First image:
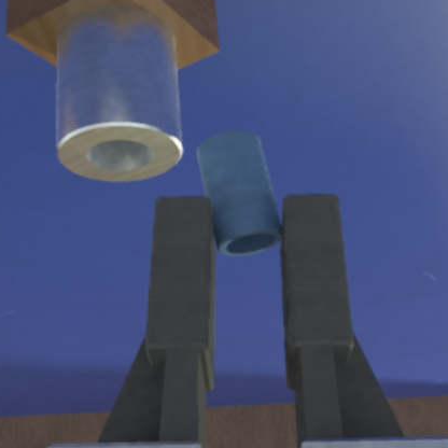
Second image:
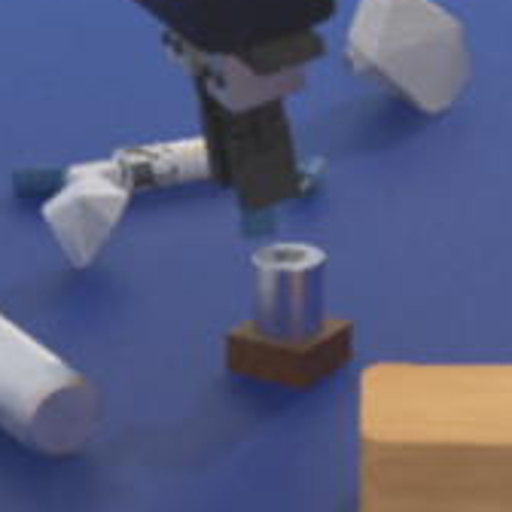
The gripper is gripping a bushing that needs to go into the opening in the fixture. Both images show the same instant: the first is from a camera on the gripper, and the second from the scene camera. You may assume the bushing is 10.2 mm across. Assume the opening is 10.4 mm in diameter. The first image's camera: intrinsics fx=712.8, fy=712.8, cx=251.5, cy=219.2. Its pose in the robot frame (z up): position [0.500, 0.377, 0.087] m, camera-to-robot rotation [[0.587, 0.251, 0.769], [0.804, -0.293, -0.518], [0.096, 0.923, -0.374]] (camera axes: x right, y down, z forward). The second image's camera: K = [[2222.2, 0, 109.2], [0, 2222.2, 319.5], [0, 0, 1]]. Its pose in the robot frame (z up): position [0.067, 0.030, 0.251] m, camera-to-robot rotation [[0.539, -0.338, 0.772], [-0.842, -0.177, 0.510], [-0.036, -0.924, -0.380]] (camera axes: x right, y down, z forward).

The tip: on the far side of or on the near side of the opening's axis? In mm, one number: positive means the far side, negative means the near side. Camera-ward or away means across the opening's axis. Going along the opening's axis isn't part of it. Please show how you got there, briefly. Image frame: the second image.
The second image: tip at (257, 234), opening at (288, 255)
The first image: tip at (228, 147), opening at (120, 155)
Let g be the gap along the axis, d the offset away from the second image's camera, and s the offset to the right in the second image
s ≈ -8.4 mm
In the second image it looks 6.0 mm out along the axis: 0.94 g + 0.35 d = 6.0
In the first image it looks 16.8 mm across the axis (right is positive): 0.96 d - 0.28 s = 16.8
Solving: g = 0.8 mm, d = 15.0 mm
Answer: 15.0
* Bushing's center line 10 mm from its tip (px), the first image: (241, 203)
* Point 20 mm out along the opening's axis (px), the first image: (124, 275)
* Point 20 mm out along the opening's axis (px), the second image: (288, 186)
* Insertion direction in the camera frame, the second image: [0.04, 0.92, 0.38]
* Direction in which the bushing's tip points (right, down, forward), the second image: [0.07, 0.96, 0.27]
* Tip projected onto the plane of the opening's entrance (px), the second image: (257, 236)
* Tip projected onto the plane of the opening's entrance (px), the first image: (228, 142)
